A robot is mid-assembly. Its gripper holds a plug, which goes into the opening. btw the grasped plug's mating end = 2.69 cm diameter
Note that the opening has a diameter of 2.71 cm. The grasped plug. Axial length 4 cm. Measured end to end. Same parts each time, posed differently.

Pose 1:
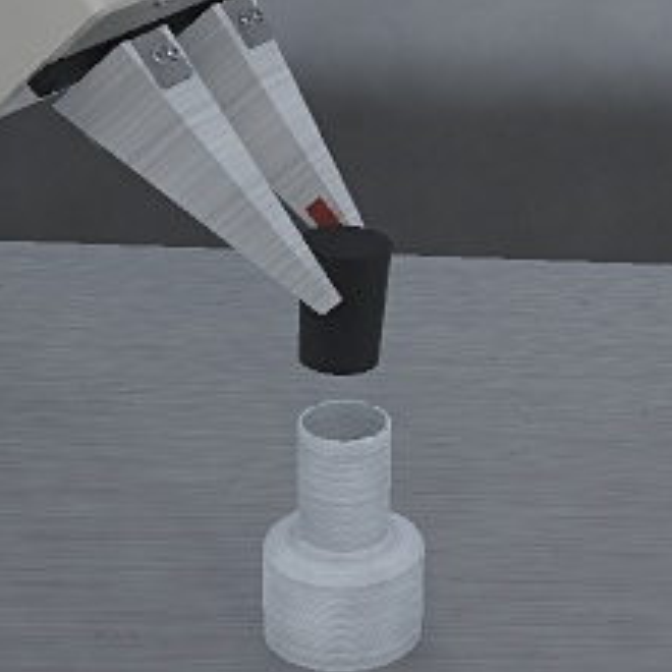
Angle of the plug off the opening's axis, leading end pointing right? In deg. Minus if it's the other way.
-2.9
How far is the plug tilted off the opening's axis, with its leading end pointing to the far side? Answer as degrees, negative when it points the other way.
-1.5
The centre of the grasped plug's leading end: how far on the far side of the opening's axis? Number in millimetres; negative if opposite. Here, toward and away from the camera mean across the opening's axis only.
-5.2

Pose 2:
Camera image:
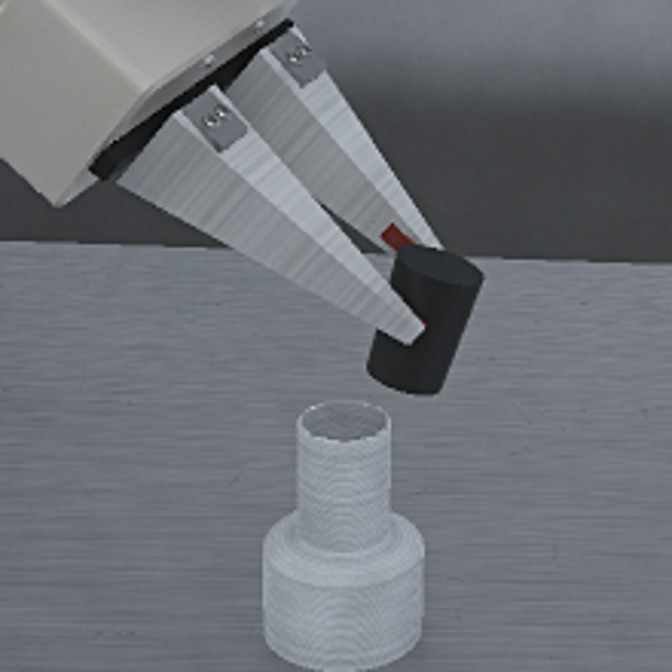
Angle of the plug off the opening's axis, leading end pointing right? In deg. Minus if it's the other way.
-15.6
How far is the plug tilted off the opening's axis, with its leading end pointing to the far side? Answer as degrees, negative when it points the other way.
-2.7
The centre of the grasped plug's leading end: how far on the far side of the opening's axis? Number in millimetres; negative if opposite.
-5.8
